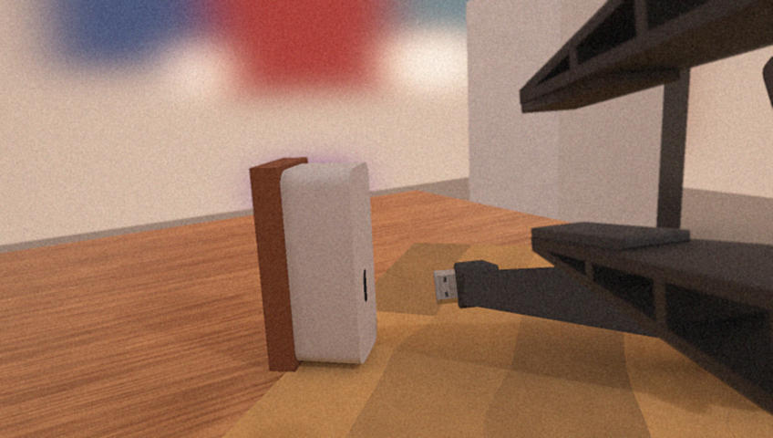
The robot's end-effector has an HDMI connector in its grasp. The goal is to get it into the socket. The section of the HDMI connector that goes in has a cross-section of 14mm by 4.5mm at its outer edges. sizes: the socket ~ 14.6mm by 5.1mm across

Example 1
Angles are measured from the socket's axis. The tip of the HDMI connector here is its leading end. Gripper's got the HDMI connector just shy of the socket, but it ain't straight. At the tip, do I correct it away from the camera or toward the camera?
Away
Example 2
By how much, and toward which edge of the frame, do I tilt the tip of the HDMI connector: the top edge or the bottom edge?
7° toward the top edge
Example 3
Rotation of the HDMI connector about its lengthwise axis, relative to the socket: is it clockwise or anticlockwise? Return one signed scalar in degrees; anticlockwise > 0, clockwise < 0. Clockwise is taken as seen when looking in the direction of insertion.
-18
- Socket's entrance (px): (365, 286)
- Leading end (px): (435, 287)
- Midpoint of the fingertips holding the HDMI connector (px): (467, 287)
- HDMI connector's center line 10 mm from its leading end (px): (458, 285)
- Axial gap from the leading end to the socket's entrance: 30.2 mm
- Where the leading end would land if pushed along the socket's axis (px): (365, 286)
